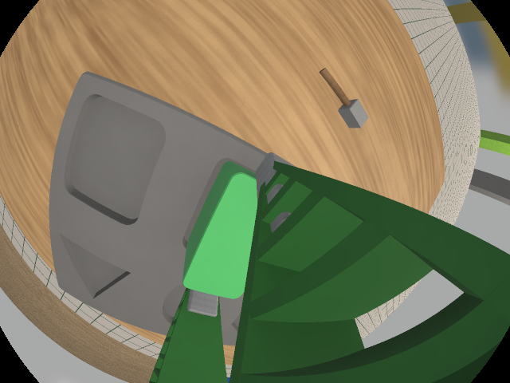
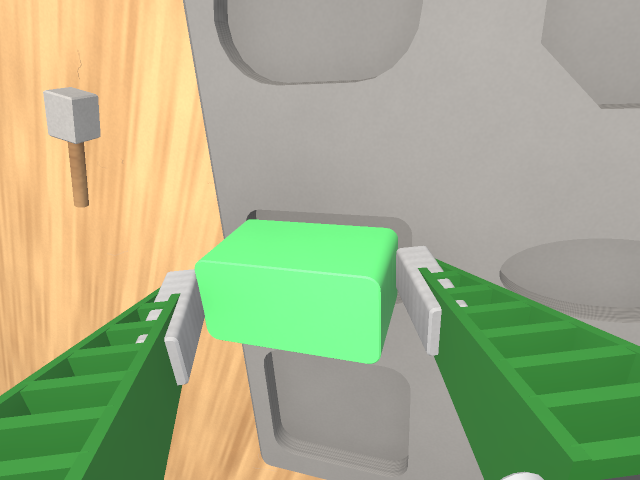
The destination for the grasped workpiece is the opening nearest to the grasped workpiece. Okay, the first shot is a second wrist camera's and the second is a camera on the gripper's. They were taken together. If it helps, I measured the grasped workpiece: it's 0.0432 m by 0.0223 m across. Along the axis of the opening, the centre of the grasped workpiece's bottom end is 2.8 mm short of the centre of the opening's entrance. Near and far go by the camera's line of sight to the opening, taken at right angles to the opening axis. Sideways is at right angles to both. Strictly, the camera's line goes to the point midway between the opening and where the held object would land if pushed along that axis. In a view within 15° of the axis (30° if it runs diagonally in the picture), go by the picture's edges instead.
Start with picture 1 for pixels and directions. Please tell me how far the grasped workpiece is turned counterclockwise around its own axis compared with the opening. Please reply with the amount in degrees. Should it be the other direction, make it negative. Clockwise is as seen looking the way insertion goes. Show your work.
Across its leading end, its midline runs from (202, 206) to (249, 224)
Matched to the opening, that would run from (202, 206) to (249, 224)
So it's rolled about 0°
Final answer: 0

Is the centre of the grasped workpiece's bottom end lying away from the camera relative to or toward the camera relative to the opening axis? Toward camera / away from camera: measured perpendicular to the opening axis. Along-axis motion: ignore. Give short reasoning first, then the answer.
Picture 1: leading end at (226, 216), opening at (224, 215)
Picture 2: leading end at (318, 260), opening at (325, 256)
Let g be the gap along the axis, d the offset away from picture 1's camera, and s the offset to the right in picture 1
s ≈ 0.9 mm
In picture 1 it looks 0.4 mm out along the axis: 0.41 g + 0.91 d - 0.01 s = 0.4
In picture 2 it looks 1.9 mm out along the axis: 0.53 g - 0.8 d - 0.29 s = 1.9
Solving: g = 2.8 mm, d = -0.8 mm
Final answer: toward
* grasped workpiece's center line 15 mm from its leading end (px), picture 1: (231, 233)
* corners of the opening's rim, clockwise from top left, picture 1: (221, 153), (274, 180), (228, 263), (179, 246)
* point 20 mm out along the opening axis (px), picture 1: (230, 239)
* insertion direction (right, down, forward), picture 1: [-0.25, -0.28, 0.93]
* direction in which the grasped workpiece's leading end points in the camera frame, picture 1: [-0.25, -0.28, 0.93]
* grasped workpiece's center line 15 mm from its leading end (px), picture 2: (300, 288)
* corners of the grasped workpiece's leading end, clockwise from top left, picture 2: (242, 218), (398, 228), (397, 303), (252, 287)
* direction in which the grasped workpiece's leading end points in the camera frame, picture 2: [0.30, -0.41, 0.86]
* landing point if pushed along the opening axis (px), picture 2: (321, 255)
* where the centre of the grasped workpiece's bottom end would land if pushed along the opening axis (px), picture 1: (226, 213)

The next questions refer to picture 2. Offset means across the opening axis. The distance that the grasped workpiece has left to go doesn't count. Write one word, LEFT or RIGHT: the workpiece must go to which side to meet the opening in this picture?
RIGHT

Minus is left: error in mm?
-1.1 mm
